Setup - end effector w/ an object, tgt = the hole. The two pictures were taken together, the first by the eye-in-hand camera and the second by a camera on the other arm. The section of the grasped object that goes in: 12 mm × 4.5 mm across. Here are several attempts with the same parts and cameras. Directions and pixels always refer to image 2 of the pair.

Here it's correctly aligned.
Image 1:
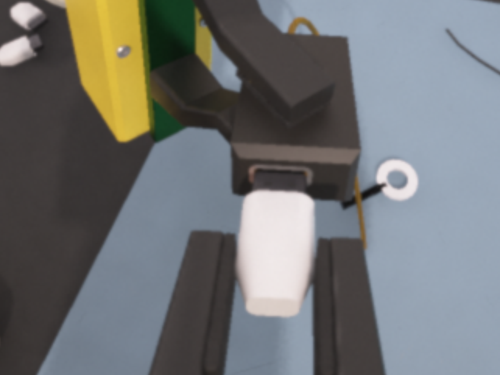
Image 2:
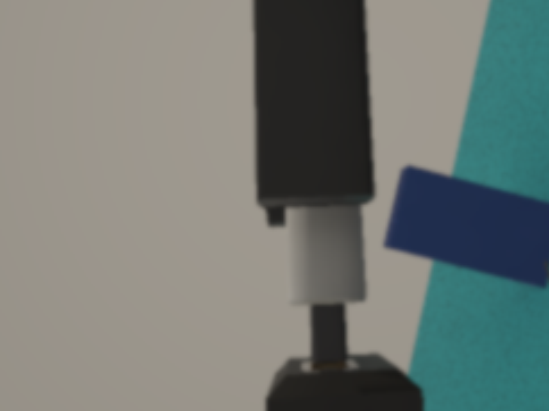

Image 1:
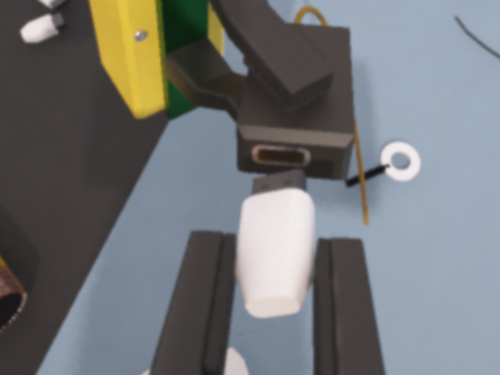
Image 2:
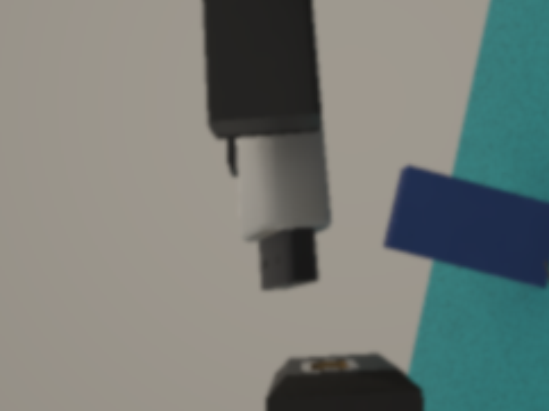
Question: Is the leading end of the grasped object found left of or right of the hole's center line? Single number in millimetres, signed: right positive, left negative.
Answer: -5
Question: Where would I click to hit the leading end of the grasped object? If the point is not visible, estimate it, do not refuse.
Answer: [289, 286]
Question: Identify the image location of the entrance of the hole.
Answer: [329, 365]

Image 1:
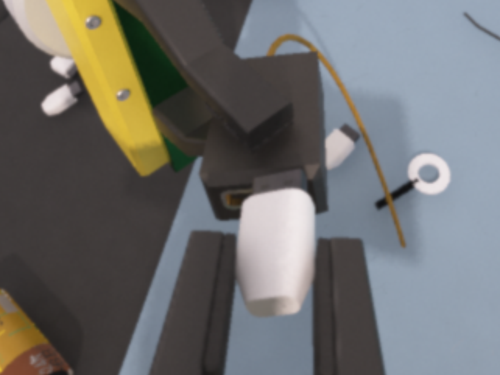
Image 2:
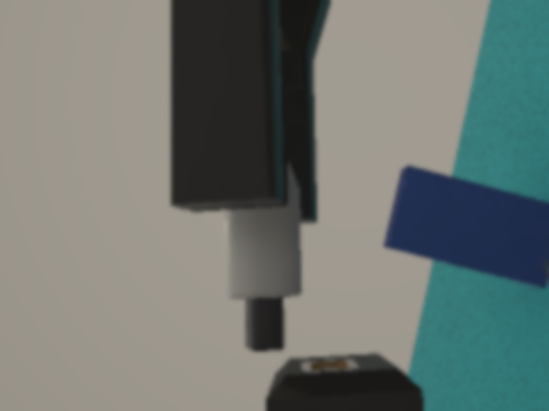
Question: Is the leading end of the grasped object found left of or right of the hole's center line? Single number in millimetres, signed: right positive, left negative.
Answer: -9
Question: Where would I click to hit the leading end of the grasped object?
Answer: [264, 348]
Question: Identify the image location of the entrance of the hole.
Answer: [329, 365]

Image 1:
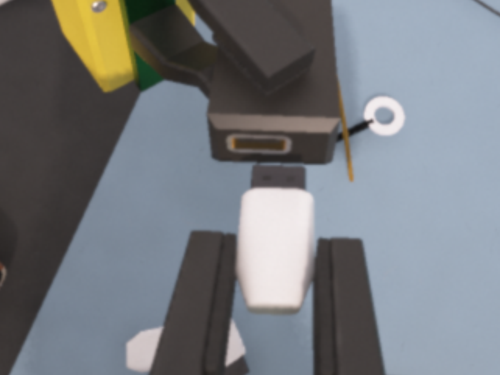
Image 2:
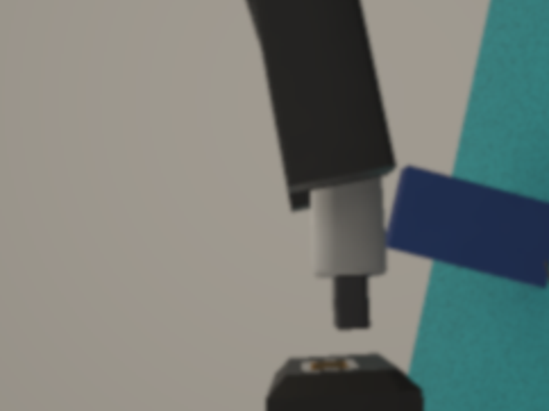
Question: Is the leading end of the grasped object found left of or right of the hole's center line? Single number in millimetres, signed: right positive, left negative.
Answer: 3
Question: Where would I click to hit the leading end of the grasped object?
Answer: [351, 327]
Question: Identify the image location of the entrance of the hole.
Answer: [329, 365]
